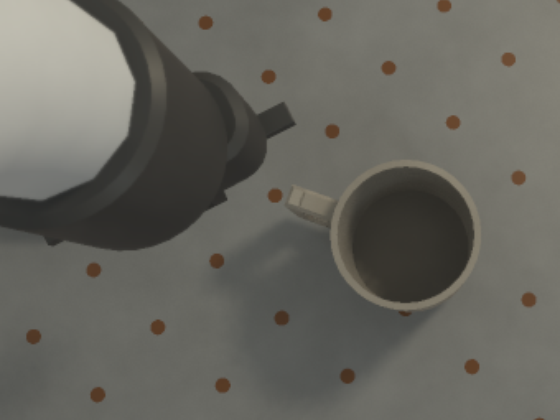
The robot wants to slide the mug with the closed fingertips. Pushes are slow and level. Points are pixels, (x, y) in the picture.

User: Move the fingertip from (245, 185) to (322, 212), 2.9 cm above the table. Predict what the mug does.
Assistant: It slides along with almost no turn.
